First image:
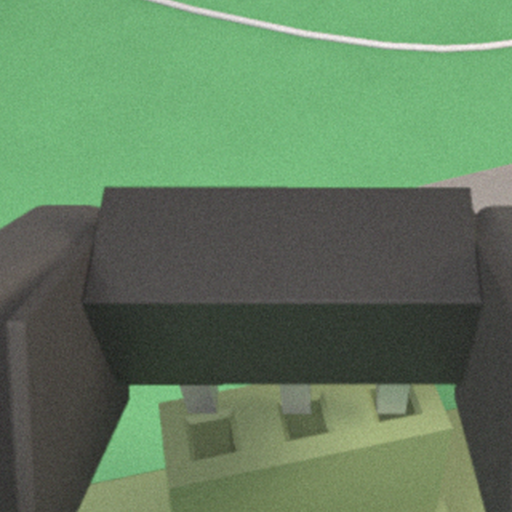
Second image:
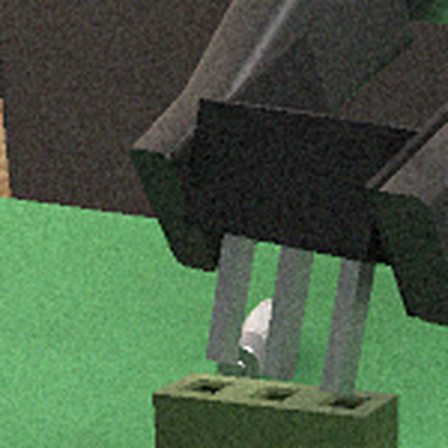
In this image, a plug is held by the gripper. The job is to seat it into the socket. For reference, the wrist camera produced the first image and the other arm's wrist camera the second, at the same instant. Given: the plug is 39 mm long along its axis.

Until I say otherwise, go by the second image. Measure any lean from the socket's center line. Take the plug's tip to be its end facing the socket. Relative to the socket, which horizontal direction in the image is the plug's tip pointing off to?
Left
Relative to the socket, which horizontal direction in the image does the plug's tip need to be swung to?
Right
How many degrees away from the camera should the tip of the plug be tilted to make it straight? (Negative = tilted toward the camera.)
8.5°
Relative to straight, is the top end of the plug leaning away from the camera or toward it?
It leans 8.5 degrees away from the camera.
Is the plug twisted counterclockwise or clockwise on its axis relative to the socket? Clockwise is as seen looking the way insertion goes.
clockwise
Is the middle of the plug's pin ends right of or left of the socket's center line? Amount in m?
right, 0.0006 m
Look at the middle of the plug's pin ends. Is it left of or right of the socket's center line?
right
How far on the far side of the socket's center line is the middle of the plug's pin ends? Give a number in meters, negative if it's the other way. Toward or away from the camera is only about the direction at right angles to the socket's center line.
-0.0009
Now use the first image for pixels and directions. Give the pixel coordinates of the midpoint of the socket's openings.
[304, 415]
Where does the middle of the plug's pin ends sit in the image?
[297, 399]
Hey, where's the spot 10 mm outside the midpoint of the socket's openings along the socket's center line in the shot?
[307, 366]
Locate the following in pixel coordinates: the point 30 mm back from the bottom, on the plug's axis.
[288, 284]
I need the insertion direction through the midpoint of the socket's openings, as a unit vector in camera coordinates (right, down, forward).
[-0.05, 0.81, 0.58]
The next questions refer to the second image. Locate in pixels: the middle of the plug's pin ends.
[277, 376]
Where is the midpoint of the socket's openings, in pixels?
[273, 393]
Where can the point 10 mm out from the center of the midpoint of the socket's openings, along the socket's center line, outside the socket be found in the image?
[271, 329]
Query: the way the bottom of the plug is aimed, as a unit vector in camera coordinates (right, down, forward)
[-0.15, 0.95, 0.28]
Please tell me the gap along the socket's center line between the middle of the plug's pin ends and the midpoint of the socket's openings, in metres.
0.0029 m
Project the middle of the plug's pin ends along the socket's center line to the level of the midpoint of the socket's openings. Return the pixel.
[277, 395]
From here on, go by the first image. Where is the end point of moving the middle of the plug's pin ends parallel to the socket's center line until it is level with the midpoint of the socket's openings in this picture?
[296, 413]
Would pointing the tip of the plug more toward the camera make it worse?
No
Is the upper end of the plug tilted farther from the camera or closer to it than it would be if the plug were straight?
closer
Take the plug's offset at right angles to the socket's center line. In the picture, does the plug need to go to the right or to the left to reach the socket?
It needs to go to the right.
